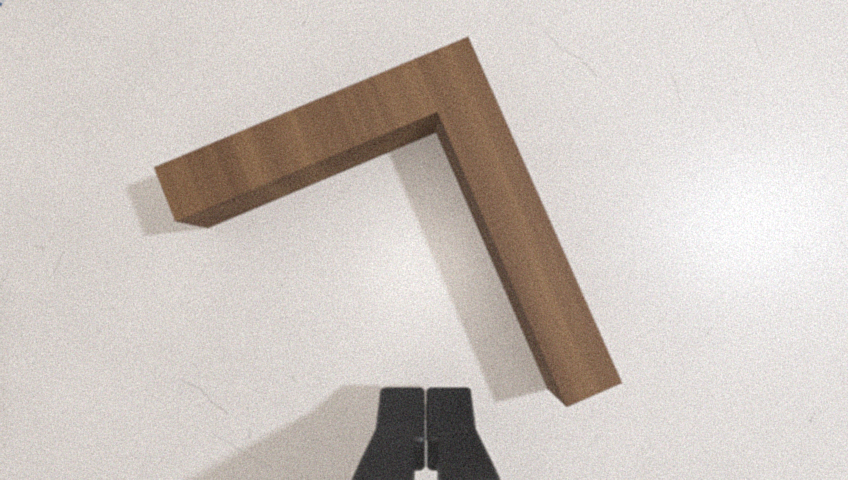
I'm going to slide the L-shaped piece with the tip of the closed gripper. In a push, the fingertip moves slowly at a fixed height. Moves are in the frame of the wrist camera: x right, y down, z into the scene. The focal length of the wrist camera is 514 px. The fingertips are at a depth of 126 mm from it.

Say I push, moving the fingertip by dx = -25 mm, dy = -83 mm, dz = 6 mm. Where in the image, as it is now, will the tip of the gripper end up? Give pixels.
(328, 69)

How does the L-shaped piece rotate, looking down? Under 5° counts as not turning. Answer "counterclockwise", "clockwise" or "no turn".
clockwise
